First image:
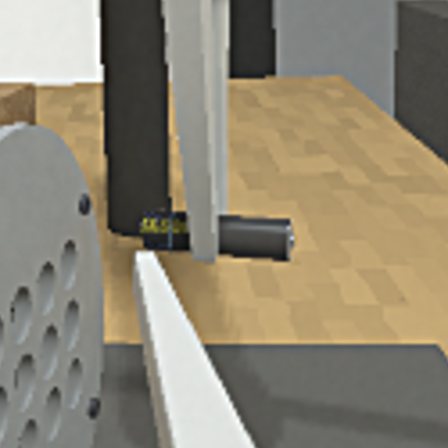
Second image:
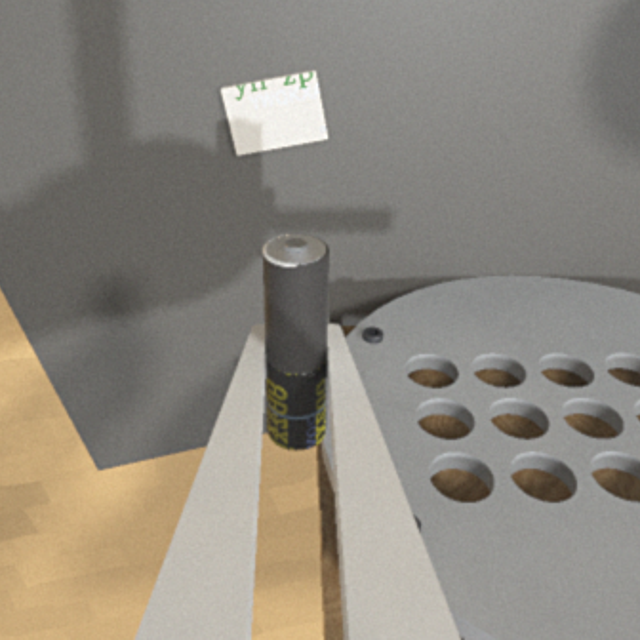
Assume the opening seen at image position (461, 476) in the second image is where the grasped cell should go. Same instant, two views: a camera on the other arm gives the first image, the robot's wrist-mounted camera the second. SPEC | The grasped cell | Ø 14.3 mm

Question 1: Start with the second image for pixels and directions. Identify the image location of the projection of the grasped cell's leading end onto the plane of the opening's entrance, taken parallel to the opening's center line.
(296, 476)

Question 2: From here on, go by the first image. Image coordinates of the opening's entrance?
(68, 265)

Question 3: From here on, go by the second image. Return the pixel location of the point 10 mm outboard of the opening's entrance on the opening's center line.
(465, 446)

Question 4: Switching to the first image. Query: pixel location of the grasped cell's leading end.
(146, 229)

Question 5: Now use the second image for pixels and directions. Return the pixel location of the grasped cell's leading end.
(296, 429)

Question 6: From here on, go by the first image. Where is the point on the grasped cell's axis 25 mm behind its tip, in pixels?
(216, 234)

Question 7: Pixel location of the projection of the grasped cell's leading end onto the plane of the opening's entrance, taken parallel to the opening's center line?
(106, 226)

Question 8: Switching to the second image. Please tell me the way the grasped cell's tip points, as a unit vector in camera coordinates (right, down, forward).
[0.00, 0.92, 0.40]

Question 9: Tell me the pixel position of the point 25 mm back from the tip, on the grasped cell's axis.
(296, 344)

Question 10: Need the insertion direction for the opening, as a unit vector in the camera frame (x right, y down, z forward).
[0.00, 0.92, 0.40]

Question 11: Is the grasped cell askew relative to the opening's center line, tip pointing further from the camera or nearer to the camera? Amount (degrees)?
0 degrees

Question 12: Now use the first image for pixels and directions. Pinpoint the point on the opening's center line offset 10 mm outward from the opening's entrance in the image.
(98, 267)

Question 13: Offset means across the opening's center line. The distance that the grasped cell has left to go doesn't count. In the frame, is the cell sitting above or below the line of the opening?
Above
